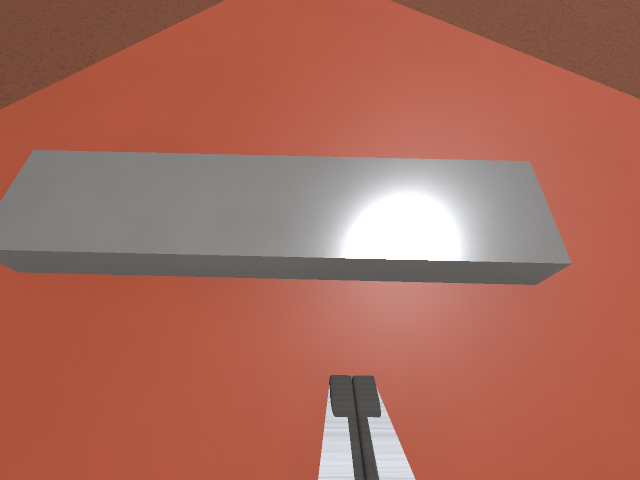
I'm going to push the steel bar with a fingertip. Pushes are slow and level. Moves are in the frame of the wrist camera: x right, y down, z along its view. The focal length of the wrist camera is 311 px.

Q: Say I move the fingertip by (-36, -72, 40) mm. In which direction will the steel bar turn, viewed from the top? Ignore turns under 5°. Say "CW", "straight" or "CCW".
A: straight

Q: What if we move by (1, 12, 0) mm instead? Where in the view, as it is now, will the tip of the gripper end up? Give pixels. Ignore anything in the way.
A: (354, 430)

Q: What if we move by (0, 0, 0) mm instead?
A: (349, 388)

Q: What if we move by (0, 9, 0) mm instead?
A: (351, 419)
